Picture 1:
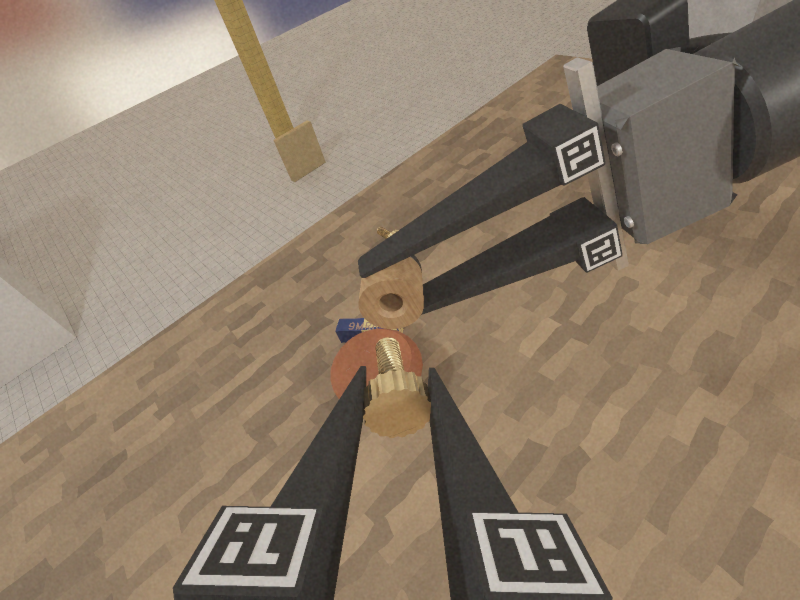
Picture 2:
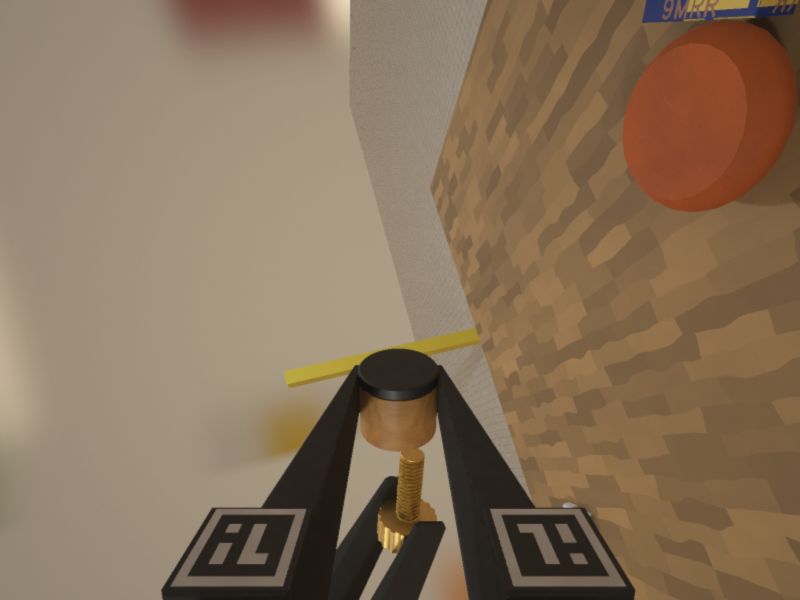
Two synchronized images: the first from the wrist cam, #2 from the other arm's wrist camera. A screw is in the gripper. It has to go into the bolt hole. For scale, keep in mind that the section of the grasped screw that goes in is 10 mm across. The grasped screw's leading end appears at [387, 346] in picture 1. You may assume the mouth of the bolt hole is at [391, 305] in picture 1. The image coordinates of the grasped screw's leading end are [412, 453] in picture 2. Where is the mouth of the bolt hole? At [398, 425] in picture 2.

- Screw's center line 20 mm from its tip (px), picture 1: [392, 380]
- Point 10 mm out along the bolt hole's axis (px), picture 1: [390, 322]
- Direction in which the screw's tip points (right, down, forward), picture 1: [-0.13, -0.55, 0.83]
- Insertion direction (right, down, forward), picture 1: [0.01, -0.66, 0.75]
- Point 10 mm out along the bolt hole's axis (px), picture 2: [398, 446]
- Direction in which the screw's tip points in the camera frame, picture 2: [0.06, -0.98, -0.21]
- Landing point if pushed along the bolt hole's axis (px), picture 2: [413, 417]
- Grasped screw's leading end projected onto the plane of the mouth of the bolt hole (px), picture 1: [388, 317]

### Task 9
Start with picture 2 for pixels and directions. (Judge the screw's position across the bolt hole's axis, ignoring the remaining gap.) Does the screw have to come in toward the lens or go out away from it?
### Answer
in

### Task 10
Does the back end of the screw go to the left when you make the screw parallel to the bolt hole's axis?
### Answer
No

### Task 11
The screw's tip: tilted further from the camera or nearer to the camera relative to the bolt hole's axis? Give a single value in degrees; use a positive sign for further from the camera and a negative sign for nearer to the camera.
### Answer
10.3

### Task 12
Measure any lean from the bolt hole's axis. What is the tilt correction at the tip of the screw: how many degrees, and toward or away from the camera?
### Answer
10.3° toward the camera

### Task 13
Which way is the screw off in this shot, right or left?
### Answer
It's off to the right.
